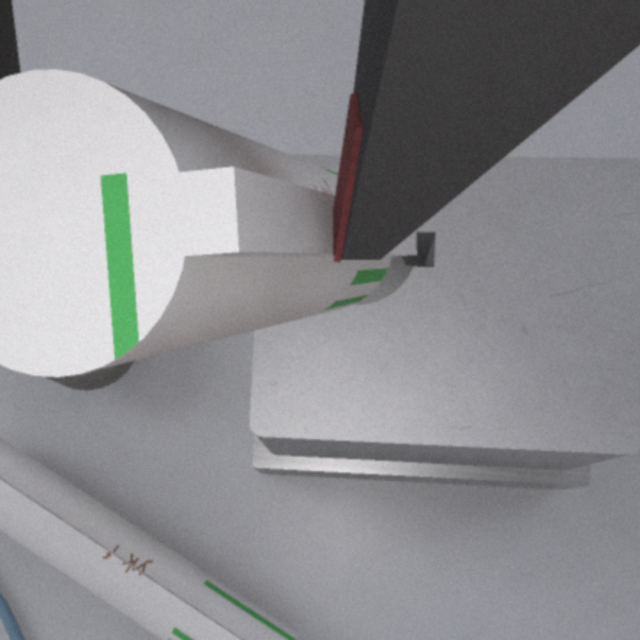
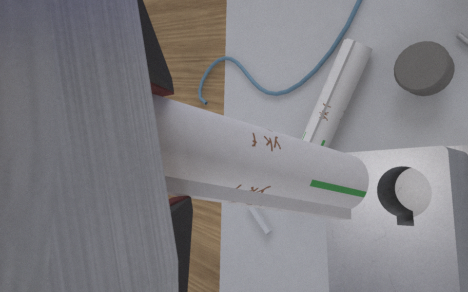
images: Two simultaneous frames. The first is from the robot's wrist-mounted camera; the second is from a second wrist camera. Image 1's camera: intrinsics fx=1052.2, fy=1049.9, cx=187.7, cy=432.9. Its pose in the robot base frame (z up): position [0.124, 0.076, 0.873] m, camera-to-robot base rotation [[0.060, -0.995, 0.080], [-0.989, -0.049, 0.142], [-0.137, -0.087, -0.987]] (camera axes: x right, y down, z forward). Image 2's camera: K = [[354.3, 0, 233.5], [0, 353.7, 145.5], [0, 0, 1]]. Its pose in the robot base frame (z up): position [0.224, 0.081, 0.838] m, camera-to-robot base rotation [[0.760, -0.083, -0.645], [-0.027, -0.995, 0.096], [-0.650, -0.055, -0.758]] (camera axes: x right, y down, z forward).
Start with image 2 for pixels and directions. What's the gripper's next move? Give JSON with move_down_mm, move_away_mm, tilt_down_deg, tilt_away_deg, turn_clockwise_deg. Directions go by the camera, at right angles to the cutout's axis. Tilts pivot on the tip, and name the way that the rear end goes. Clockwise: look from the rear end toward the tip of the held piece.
{"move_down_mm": 6.2, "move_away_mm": -9.3, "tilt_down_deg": 12, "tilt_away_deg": -14, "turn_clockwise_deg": 4}
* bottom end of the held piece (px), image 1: (326, 243)
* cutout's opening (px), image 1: (357, 247)
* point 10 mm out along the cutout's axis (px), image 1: (359, 233)
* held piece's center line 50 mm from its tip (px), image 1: (238, 238)
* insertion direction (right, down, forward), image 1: [0.14, 0.09, 0.99]
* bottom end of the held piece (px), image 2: (344, 182)
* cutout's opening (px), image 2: (403, 191)
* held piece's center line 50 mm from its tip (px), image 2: (236, 156)
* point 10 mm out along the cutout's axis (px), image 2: (396, 192)
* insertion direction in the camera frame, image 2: [0.65, 0.06, 0.76]
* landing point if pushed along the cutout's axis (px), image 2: (379, 180)
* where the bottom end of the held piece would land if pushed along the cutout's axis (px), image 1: (327, 296)
